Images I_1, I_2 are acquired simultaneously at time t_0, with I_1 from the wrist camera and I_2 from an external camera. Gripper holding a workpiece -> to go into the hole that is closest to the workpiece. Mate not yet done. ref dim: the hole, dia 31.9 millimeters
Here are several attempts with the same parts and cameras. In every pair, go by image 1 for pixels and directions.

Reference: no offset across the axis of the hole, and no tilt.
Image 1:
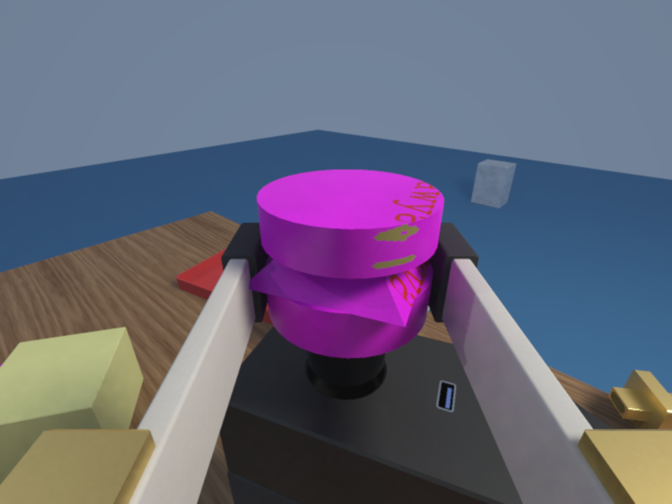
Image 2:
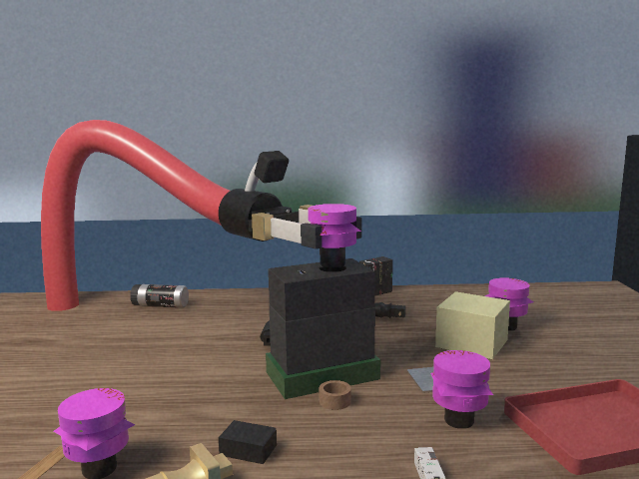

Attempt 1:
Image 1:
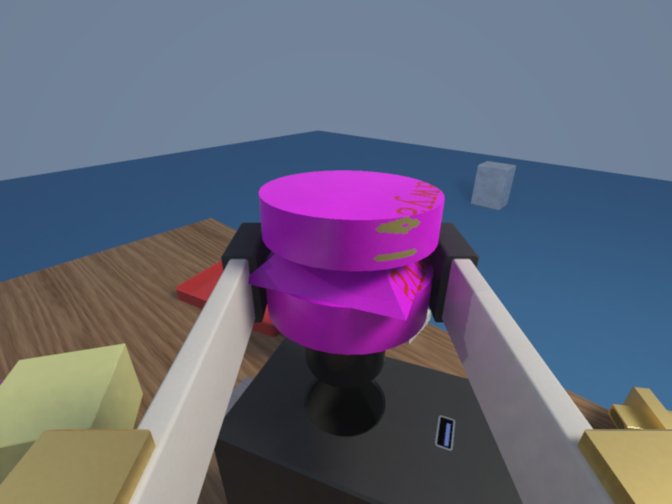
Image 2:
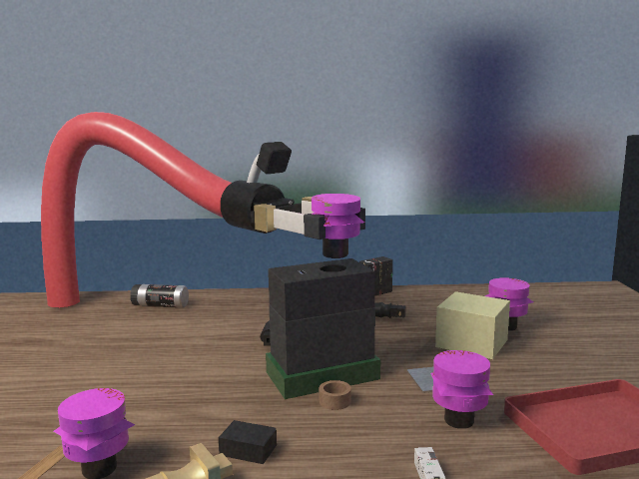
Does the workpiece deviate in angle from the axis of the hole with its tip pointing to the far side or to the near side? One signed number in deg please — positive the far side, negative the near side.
-3
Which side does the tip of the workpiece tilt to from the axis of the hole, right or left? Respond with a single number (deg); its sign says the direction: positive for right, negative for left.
-1
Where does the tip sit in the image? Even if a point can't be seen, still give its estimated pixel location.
x=344, y=359
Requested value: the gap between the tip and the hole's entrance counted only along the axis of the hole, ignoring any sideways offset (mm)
18 mm

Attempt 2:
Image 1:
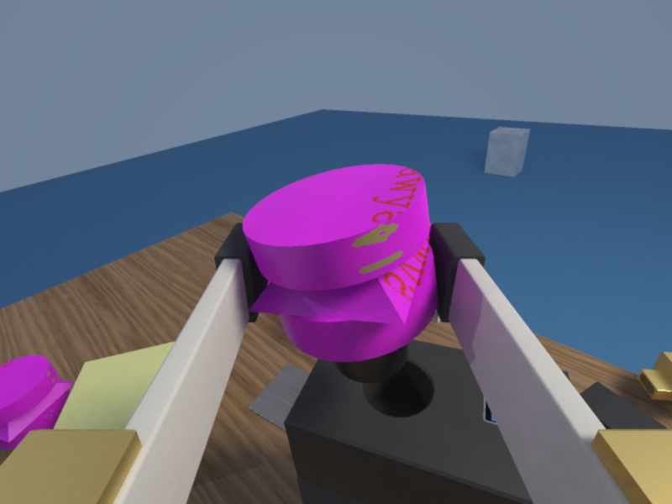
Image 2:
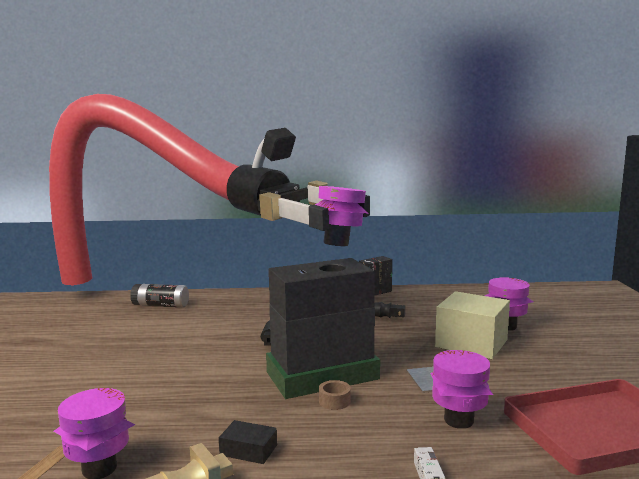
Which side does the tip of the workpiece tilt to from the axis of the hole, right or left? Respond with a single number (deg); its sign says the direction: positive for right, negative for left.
9
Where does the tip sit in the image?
x=371, y=352
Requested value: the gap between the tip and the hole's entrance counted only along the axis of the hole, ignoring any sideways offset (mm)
27 mm

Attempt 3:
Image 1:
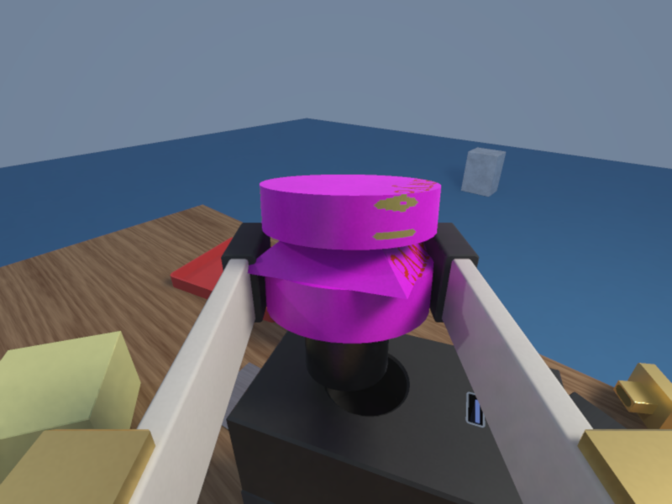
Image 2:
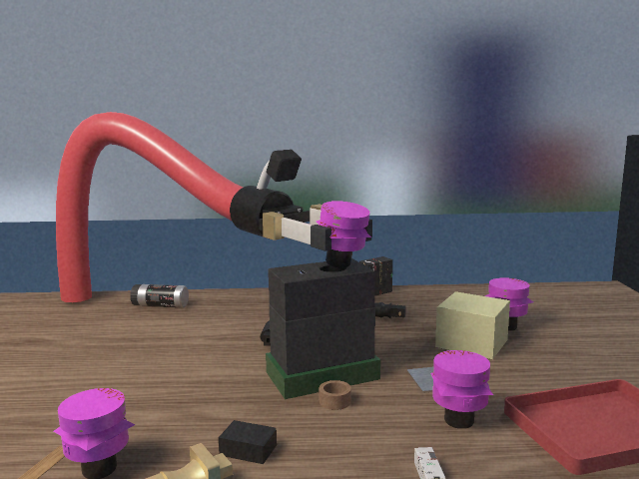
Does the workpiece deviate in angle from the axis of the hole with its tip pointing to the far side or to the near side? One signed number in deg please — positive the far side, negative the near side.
-12
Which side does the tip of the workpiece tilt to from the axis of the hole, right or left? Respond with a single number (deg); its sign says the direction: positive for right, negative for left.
1
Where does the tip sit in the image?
x=346, y=364
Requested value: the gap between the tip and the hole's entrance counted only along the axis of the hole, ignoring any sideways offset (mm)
6 mm

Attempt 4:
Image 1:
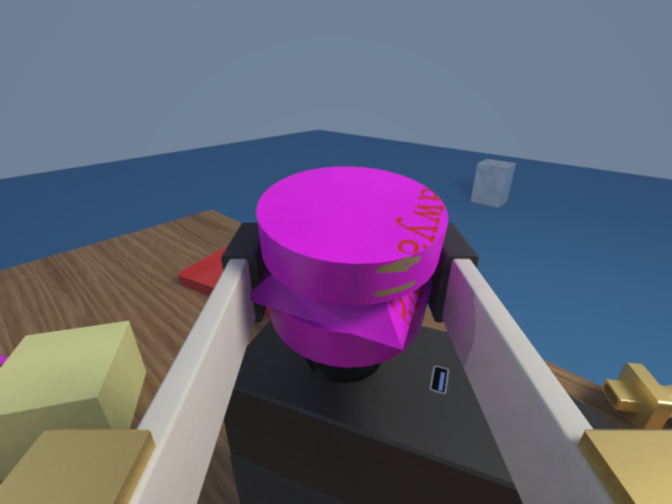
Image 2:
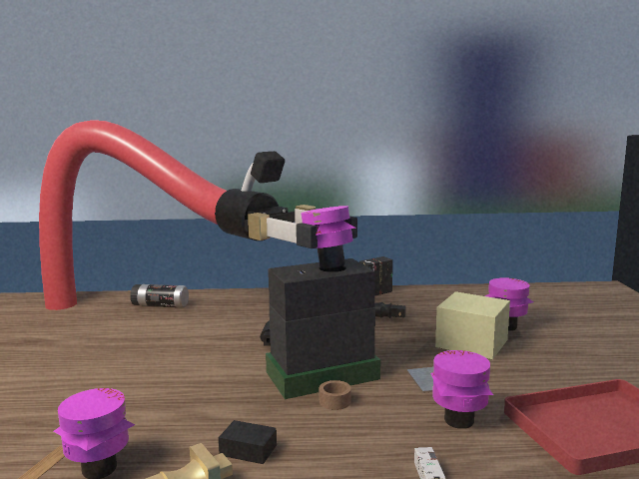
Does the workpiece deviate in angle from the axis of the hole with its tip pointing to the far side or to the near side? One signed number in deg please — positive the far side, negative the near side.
10
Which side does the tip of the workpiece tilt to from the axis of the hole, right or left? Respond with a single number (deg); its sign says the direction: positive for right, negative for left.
-1
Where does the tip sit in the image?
x=343, y=347
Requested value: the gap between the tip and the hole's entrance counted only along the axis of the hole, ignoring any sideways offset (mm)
3 mm
